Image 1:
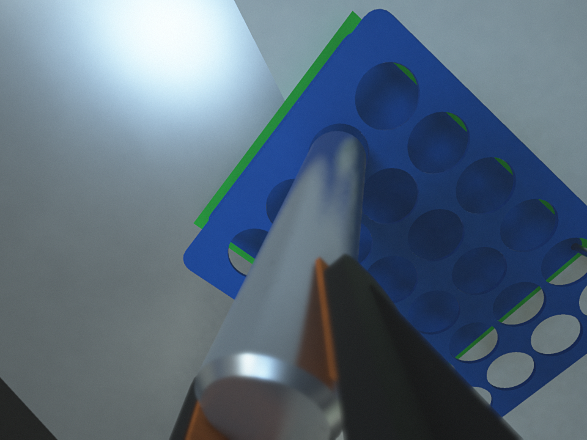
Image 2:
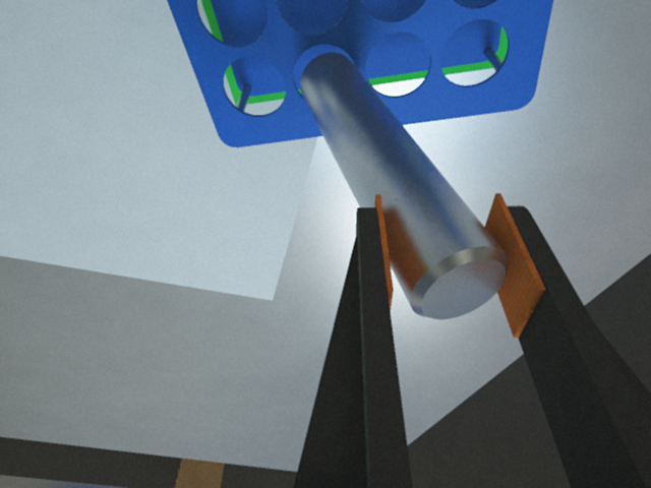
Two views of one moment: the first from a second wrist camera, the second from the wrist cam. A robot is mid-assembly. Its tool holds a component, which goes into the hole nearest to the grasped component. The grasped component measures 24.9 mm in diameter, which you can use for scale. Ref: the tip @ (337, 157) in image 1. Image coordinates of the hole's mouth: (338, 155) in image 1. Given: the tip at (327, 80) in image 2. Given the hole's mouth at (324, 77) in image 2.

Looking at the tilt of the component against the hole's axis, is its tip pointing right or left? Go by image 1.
right

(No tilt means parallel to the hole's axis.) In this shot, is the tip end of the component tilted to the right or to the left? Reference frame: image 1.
It's tilted to the right.

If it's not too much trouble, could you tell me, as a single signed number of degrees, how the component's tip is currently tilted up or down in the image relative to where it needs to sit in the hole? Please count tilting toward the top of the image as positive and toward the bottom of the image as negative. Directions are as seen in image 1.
+11°

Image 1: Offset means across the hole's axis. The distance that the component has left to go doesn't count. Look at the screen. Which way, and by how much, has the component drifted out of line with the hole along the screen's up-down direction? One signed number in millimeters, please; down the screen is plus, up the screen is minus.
+1 mm

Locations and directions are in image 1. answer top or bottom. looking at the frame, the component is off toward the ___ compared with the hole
bottom

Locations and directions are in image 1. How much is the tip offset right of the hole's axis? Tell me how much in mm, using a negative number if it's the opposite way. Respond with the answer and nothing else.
-1
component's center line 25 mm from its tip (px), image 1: (330, 180)
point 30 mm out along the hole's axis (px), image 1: (348, 168)
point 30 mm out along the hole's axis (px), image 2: (324, 110)
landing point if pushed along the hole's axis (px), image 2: (327, 77)
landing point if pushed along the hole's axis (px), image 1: (336, 156)

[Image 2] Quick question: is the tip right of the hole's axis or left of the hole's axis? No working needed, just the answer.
right
